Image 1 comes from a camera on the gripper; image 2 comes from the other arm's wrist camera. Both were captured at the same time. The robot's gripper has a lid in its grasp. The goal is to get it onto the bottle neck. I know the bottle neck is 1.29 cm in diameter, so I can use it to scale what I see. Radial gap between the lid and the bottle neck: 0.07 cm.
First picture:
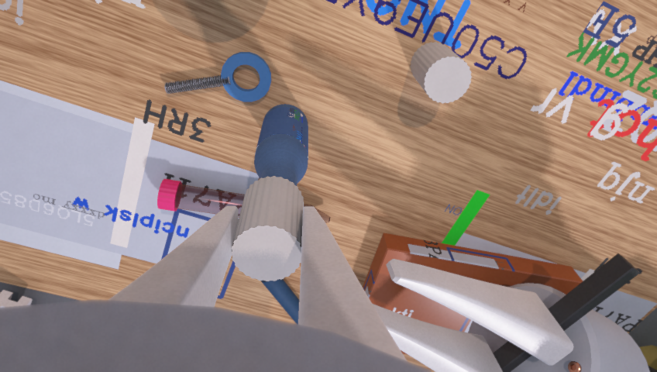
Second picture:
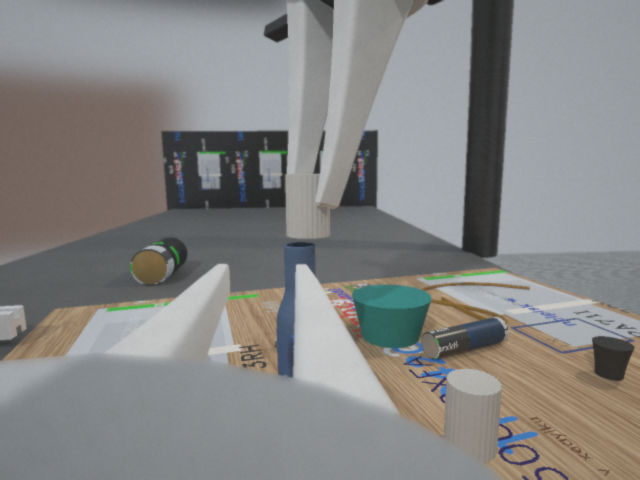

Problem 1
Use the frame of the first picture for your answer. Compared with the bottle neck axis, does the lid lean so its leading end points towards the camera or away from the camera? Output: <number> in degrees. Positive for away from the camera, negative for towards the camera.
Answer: 1

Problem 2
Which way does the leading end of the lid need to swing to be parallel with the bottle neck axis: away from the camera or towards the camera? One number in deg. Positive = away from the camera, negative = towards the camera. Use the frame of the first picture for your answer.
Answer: -1

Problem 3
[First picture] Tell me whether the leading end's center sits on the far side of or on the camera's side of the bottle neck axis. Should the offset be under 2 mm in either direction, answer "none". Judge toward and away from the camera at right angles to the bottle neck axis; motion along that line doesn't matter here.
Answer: Camera's side
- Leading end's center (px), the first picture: (274, 201)
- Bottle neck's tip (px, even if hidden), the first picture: (275, 207)
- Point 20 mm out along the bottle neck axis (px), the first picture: (270, 247)
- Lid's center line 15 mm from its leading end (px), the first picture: (270, 231)
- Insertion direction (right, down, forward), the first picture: [-0.04, -0.50, 0.86]
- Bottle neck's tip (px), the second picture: (299, 244)
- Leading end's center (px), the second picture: (308, 235)
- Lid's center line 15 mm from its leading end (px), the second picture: (308, 199)
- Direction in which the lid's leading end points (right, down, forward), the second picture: [0.00, 0.99, 0.17]
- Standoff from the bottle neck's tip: 3.6 mm
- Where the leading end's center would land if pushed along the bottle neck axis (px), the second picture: (308, 243)
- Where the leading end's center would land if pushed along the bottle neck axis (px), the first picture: (274, 195)

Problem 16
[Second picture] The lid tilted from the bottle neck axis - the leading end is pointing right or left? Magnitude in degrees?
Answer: 0 degrees
